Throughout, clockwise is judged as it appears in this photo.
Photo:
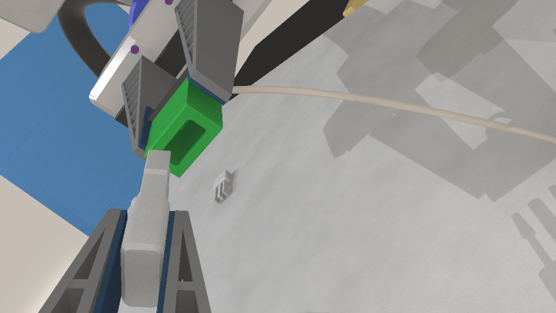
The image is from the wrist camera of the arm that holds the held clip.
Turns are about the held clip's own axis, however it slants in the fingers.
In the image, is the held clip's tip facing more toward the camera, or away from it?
Away
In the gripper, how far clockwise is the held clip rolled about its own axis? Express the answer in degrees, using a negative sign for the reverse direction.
+3
